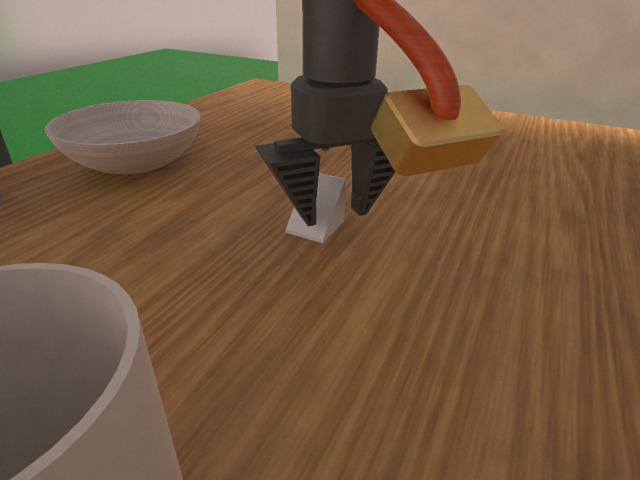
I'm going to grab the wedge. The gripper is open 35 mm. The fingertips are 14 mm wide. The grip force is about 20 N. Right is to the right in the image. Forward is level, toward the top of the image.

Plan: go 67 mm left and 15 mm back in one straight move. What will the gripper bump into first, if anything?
The wedge
